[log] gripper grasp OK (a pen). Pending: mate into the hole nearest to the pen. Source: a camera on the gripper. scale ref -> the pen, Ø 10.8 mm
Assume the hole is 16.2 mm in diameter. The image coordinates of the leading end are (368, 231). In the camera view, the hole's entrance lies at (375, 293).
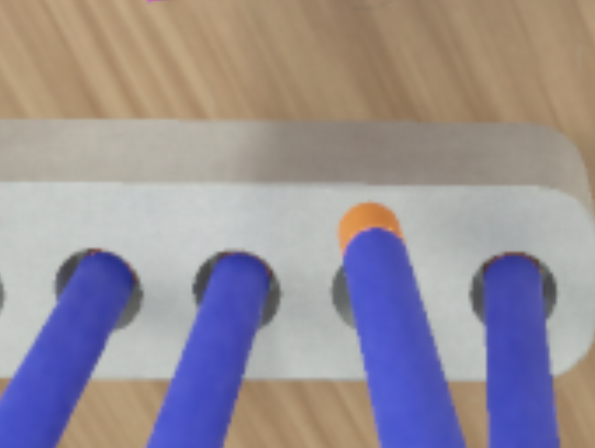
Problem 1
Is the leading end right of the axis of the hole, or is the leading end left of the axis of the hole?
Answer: left

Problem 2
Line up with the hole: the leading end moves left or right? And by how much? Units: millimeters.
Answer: right, 3 mm

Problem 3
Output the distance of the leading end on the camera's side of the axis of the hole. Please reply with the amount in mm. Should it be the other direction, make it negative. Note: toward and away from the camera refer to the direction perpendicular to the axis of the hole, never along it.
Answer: 17

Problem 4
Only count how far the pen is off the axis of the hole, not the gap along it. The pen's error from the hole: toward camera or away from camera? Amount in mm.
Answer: Toward camera, 17 mm.

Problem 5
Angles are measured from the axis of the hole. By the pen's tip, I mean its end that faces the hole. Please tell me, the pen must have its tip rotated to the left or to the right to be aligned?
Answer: To the right.

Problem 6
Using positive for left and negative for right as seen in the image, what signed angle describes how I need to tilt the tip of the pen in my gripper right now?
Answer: -7°

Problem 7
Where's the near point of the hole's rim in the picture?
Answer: (381, 251)

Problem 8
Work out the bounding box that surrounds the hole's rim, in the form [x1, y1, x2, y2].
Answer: [331, 251, 418, 334]

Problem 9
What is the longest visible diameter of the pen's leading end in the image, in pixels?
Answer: 51 px

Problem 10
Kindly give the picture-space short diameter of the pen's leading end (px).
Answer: 49 px

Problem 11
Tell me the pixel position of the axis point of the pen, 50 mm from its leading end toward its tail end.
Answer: (395, 338)

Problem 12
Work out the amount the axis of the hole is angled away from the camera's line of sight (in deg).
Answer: 20°

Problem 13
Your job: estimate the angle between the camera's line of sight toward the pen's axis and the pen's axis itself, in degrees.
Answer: 19°

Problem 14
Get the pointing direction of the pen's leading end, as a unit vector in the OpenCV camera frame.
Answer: [-0.13, -0.51, 0.85]

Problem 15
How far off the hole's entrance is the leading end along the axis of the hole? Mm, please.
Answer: 16 mm

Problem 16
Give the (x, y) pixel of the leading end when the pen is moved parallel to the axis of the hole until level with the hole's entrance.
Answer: (373, 203)
